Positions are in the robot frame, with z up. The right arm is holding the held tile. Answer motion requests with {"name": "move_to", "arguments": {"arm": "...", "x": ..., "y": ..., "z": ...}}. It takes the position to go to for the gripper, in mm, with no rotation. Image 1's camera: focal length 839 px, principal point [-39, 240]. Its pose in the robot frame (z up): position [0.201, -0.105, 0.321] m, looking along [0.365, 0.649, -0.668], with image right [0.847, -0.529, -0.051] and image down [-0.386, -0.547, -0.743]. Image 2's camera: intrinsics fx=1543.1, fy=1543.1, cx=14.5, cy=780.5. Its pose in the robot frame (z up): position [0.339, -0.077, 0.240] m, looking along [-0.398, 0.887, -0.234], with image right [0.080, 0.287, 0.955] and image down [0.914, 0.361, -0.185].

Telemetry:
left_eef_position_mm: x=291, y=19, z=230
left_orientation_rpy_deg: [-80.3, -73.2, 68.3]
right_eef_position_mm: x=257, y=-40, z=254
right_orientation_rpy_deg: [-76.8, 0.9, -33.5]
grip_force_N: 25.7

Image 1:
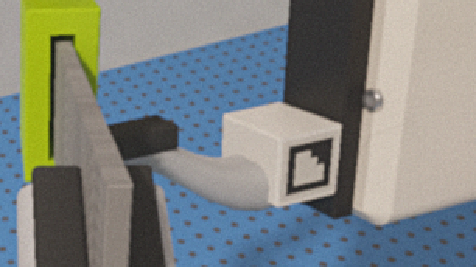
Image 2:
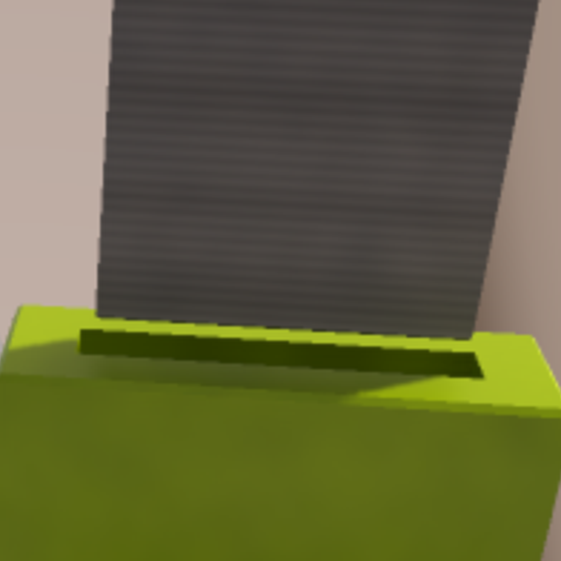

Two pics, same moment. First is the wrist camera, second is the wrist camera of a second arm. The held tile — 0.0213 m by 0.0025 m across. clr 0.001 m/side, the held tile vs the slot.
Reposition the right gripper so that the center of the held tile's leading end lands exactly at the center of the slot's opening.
{"name": "move_to", "arguments": {"arm": "right", "x": 258, "y": -39, "z": 253}}
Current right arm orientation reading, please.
[-76.8, 0.9, -33.5]
